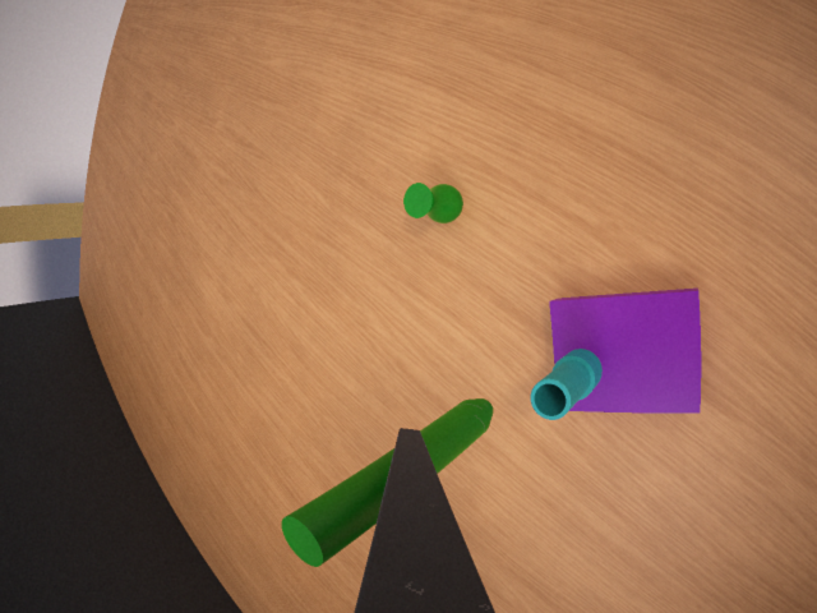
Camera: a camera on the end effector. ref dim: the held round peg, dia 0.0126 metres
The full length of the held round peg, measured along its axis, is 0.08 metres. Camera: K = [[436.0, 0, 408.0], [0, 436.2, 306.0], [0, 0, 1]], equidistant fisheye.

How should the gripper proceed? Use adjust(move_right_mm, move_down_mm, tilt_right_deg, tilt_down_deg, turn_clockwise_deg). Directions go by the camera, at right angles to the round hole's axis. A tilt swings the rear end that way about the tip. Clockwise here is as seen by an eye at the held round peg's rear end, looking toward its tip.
adjust(13.7, 3.7, -1, -3, 0)
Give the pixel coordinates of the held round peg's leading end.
(483, 409)
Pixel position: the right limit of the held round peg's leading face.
(493, 411)
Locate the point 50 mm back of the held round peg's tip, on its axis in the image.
(391, 479)
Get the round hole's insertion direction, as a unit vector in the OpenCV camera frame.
[0.61, -0.12, 0.78]
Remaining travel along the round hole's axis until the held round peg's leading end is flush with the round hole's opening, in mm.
30 mm
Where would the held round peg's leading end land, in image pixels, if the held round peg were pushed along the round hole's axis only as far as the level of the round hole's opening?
(518, 385)
